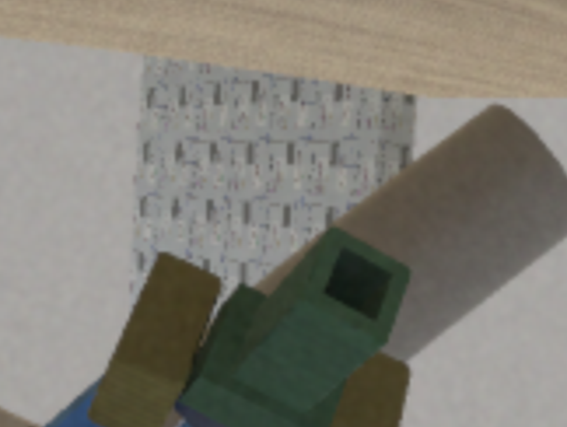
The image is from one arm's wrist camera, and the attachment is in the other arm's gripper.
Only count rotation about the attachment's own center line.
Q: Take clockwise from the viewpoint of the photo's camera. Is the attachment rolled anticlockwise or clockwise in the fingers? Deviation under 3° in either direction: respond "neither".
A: neither
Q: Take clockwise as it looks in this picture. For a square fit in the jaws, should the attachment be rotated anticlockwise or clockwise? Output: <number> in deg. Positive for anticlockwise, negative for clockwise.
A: 1
